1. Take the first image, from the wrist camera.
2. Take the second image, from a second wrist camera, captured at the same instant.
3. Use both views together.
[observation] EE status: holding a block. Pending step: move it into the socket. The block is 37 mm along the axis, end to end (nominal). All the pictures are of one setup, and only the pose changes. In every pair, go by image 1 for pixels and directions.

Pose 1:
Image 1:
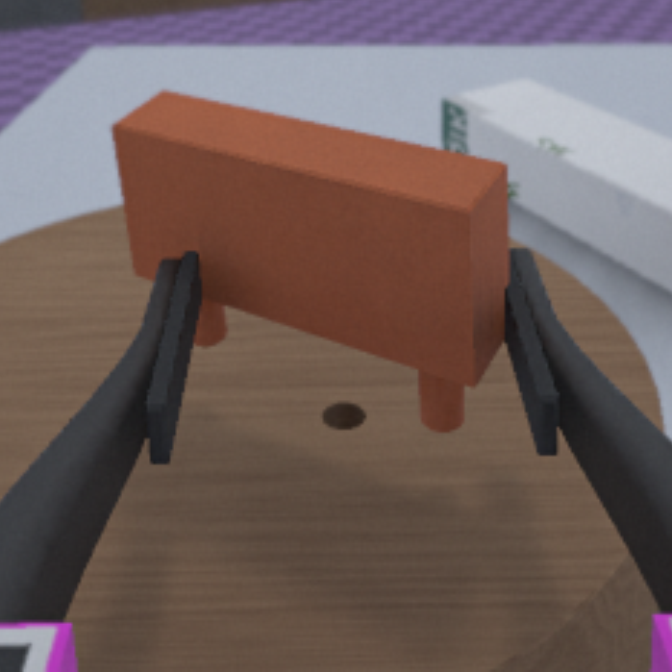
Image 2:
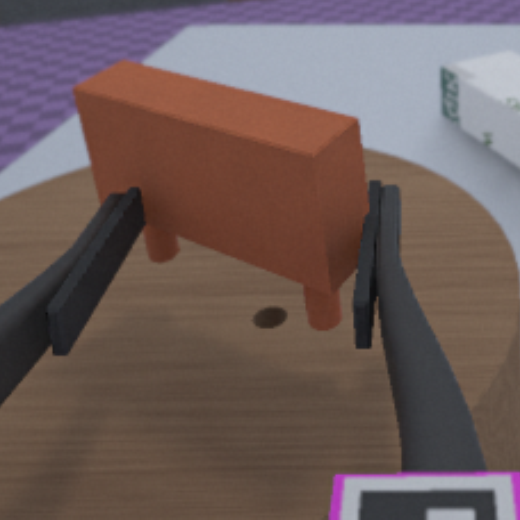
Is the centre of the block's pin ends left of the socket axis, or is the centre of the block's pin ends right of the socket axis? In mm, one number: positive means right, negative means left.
14.9

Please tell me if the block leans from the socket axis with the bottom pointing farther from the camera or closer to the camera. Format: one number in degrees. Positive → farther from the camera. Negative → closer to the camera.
7

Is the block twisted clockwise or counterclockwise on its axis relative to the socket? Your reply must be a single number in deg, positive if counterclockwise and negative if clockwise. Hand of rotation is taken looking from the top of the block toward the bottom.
-30

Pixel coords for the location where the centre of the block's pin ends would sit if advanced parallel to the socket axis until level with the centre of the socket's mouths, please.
[321, 443]

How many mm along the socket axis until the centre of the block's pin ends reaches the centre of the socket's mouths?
10.9 mm

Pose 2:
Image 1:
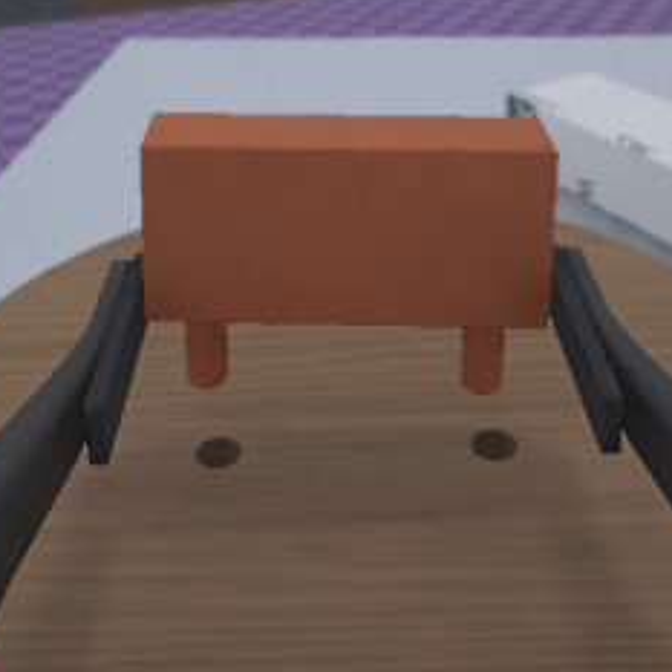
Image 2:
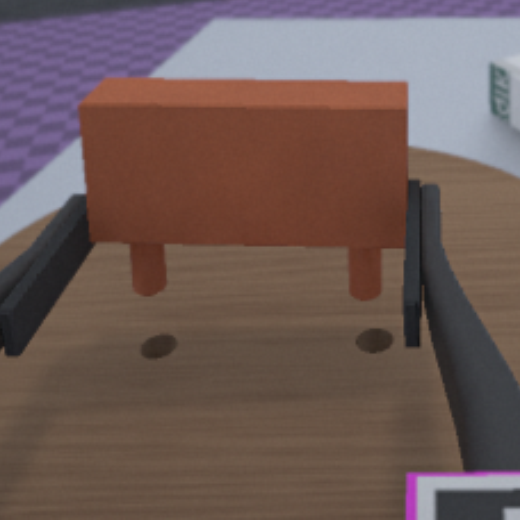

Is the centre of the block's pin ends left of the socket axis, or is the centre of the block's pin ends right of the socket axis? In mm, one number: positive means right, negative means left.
-1.3

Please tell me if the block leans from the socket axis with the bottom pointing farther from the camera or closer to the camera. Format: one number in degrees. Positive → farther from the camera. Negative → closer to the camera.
0

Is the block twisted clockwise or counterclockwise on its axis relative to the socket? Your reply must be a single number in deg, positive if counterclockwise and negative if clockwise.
-1

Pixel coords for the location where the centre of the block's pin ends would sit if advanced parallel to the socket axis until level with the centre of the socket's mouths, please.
[345, 435]

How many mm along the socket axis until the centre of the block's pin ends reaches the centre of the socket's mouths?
8.4 mm

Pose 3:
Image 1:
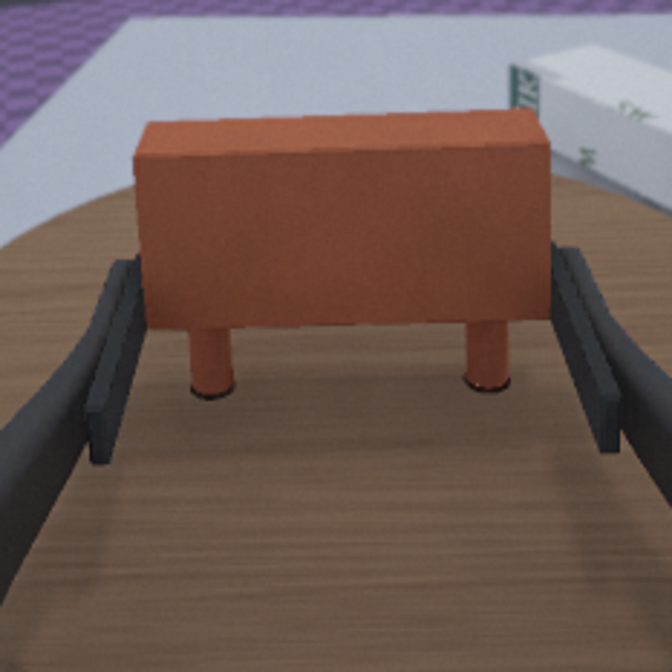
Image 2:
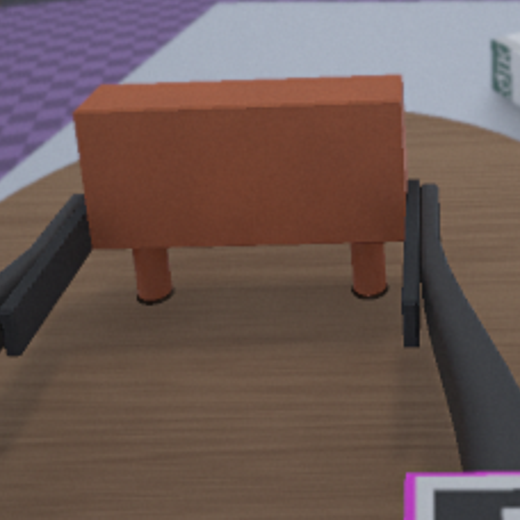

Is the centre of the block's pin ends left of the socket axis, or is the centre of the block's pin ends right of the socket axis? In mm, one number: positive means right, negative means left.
0.0

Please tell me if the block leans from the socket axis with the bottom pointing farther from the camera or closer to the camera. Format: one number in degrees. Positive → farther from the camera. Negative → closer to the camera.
0

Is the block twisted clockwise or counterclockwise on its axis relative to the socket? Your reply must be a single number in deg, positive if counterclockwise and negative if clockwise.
0

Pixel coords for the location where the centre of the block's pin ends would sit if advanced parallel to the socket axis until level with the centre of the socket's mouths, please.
[349, 382]

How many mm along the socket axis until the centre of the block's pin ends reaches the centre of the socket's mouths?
0.2 mm
